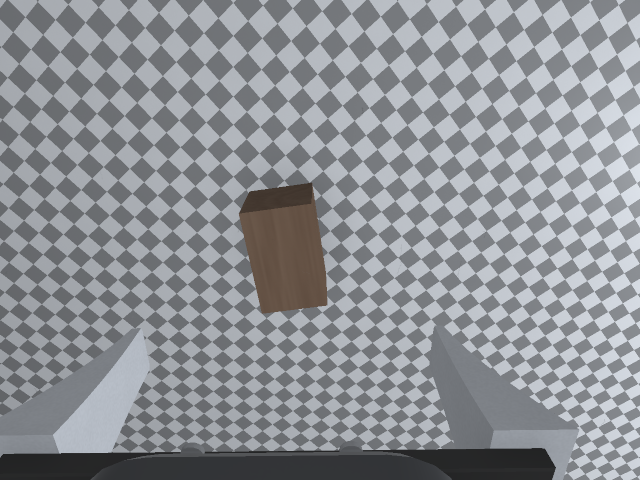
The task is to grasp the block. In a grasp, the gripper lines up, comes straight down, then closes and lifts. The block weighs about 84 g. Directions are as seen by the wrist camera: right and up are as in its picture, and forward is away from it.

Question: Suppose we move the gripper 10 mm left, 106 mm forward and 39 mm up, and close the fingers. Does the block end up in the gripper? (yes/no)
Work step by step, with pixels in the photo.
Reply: Open fingertips: (201, 238) and (367, 237)
Their height above the table: 49 mm
Way in: clear.
Between the pads: nothing. They close 4 mm short of it.
Answer: no

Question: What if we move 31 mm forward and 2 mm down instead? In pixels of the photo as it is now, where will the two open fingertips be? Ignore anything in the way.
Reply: (176, 335) and (412, 333)

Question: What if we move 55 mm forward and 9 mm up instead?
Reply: (193, 300) and (401, 299)

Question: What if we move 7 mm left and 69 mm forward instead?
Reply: (188, 313) and (382, 312)
